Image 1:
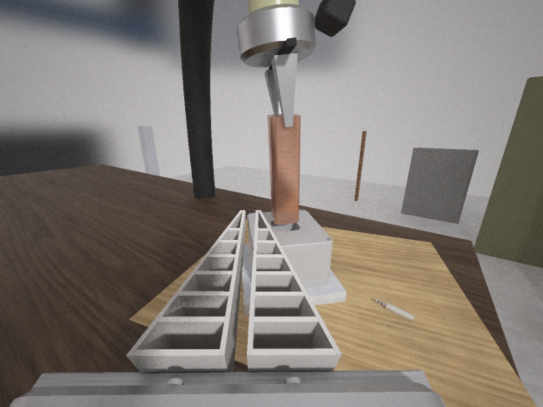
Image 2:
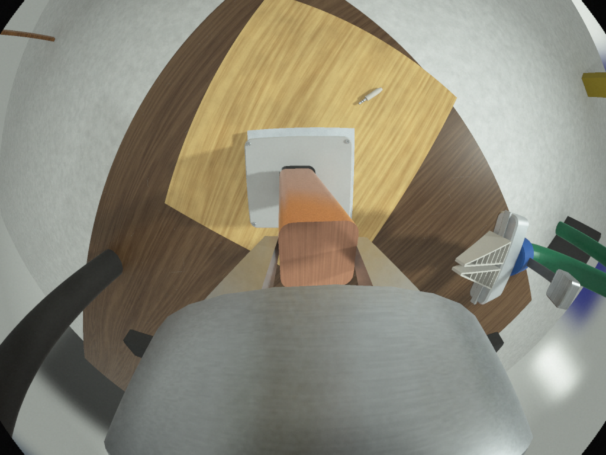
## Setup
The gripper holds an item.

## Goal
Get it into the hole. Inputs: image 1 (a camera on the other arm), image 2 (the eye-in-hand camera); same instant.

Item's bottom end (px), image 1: [284, 217]
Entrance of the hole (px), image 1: [284, 225]
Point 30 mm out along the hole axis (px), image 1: [285, 205]
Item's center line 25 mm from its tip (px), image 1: [284, 202]
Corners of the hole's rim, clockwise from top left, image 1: [269, 220], [294, 218], [301, 229], [274, 231]
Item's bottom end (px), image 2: [296, 185]
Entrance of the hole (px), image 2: [297, 183]
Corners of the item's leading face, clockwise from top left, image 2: [279, 169], [314, 168], [313, 201], [280, 202]
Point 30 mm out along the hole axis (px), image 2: [295, 188]
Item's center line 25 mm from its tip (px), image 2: [298, 191]
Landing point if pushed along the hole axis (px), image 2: [297, 183]
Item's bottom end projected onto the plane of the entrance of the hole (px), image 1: [284, 225]

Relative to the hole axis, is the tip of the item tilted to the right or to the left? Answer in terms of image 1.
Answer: Right

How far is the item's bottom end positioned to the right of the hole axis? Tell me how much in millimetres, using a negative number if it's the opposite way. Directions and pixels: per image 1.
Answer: -0.1

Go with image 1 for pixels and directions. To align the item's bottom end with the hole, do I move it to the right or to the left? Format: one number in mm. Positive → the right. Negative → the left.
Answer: +0.1

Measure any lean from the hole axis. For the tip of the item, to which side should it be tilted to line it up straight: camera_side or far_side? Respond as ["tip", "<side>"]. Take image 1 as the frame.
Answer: ["tip", "camera_side"]
